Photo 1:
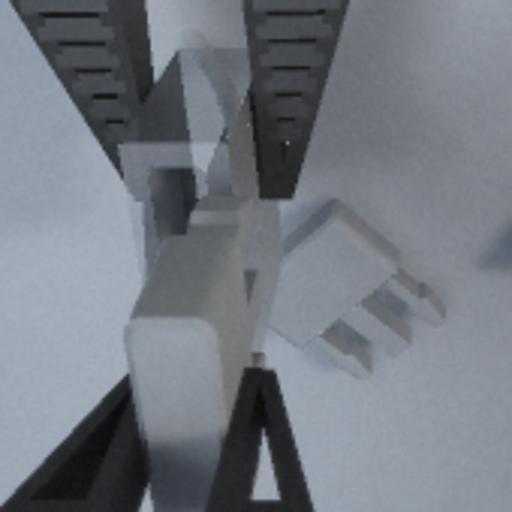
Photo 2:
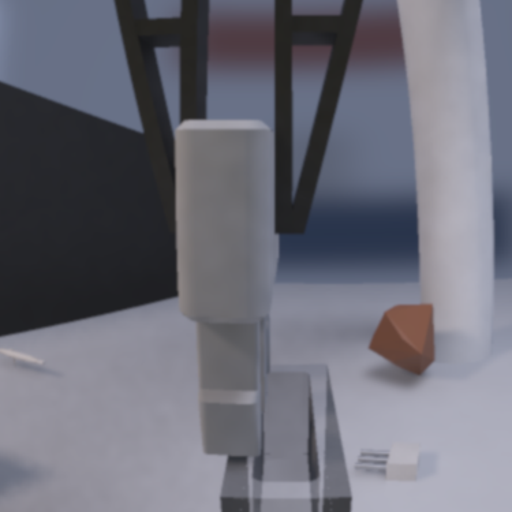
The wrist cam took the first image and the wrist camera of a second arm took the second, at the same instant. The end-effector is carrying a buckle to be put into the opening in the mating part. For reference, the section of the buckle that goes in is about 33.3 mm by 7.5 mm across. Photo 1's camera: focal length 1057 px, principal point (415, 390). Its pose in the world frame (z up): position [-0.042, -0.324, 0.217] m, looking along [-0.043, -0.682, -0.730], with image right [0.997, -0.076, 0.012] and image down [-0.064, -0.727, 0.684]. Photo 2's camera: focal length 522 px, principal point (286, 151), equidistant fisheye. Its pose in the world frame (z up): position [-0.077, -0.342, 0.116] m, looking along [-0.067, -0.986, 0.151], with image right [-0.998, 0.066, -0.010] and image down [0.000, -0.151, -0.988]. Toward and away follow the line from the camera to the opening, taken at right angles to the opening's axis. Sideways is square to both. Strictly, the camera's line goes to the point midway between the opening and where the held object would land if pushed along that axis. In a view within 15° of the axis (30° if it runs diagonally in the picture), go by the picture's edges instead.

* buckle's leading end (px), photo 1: (235, 286)
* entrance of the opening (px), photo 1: (190, 273)
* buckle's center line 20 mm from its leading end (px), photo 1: (214, 357)
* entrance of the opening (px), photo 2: (286, 416)
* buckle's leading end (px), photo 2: (241, 403)
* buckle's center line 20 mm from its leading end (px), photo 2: (239, 281)
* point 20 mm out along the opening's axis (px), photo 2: (286, 294)
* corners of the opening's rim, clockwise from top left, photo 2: (262, 371), (309, 371), (320, 481), (251, 481)
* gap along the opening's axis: 1.3 mm
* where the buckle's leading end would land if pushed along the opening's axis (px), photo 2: (242, 411)
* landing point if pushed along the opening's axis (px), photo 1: (236, 282)
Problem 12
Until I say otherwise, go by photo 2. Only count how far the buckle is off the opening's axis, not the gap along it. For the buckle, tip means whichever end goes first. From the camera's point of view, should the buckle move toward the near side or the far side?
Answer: Toward the near side.
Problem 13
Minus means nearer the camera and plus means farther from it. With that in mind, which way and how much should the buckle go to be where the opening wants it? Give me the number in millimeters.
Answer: -2.0 mm
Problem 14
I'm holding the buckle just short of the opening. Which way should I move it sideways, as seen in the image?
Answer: Right.
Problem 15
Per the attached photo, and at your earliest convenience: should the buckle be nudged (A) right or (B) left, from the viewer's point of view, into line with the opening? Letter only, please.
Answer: A
